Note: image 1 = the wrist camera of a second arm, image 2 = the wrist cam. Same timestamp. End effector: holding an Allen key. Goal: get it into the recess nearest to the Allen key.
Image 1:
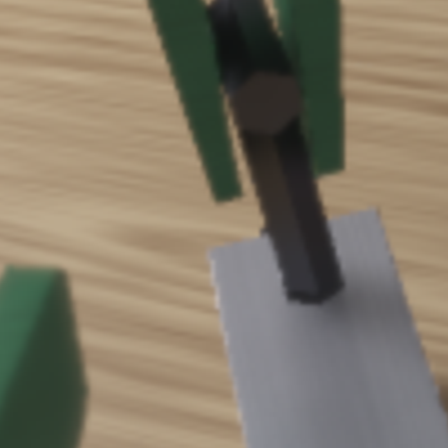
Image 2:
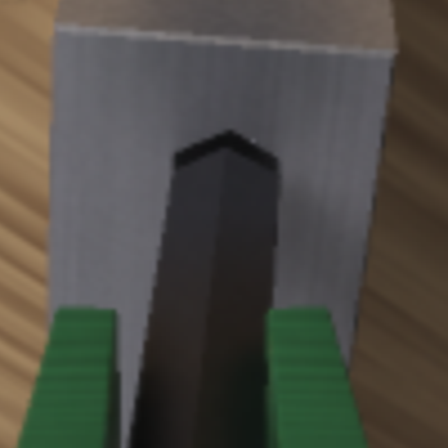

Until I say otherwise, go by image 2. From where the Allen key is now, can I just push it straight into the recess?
No. Twist the Allen key 4 degrees clockwise, as seen from its tail end. Then slide it straight in.
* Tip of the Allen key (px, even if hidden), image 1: (311,273)
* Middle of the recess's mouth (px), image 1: (313,282)
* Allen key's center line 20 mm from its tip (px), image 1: (279,167)
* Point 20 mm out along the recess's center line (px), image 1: (286,176)
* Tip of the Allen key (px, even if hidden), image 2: (225,195)
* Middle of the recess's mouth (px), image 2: (226,183)
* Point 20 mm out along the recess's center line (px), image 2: (217,340)
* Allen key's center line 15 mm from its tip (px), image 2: (213,311)
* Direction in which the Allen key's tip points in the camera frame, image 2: [0.08, -0.47, 0.88]
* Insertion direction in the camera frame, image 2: [0.05, -0.47, 0.88]
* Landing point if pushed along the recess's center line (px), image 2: (226,183)
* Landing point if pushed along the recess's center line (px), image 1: (313,282)

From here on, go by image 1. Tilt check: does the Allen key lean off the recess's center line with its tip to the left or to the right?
Right

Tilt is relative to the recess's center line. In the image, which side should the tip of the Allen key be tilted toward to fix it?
Left
